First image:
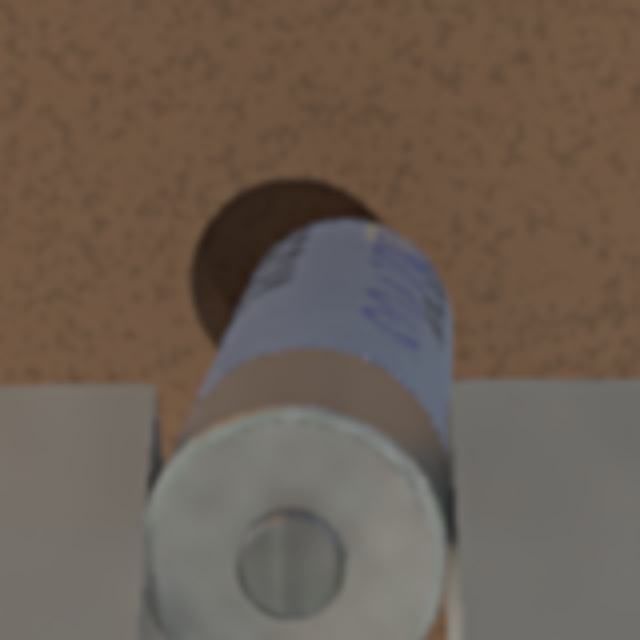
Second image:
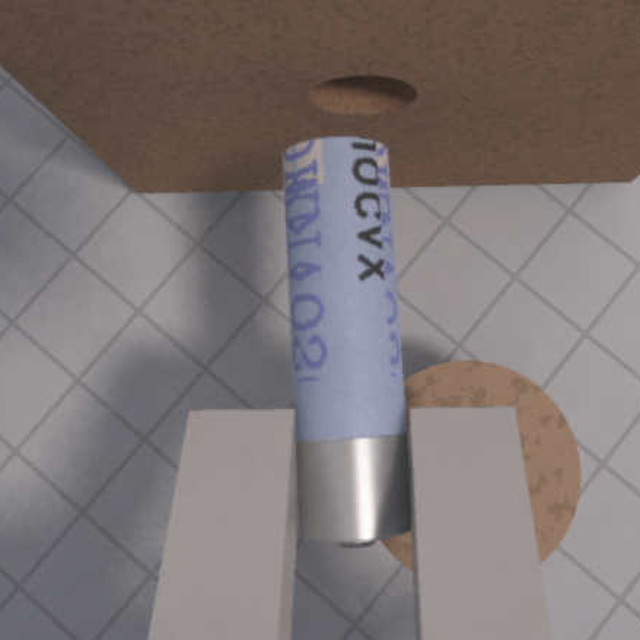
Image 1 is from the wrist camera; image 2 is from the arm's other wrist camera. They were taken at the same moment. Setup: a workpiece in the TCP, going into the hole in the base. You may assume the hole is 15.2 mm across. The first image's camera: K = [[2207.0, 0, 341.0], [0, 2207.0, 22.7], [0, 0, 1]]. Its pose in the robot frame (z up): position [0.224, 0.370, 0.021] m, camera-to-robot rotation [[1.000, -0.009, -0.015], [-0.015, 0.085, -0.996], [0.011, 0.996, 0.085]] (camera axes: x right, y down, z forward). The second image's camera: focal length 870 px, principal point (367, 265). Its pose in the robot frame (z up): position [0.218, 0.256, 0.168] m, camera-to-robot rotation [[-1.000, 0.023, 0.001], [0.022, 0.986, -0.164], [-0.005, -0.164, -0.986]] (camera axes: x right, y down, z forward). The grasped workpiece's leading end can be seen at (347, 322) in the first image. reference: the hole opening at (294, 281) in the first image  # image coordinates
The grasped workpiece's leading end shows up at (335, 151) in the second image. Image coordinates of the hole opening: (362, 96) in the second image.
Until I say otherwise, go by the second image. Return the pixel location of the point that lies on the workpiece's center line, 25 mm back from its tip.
(345, 336)
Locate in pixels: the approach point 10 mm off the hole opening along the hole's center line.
(364, 166)
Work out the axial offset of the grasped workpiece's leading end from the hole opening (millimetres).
8.1
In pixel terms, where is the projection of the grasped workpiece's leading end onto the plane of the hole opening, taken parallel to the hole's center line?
(334, 93)
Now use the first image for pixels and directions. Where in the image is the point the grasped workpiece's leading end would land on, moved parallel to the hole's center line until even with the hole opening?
(348, 297)
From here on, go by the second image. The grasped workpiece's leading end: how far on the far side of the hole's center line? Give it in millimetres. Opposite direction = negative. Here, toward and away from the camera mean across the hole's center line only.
-1.2
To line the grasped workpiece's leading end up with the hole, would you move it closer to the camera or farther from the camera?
Farther
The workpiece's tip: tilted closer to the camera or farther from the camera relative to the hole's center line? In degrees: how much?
0.1 degrees closer
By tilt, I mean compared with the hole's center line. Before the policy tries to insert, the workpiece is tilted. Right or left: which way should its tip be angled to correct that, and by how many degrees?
Right, 2.2 degrees
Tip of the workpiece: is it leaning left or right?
Left.
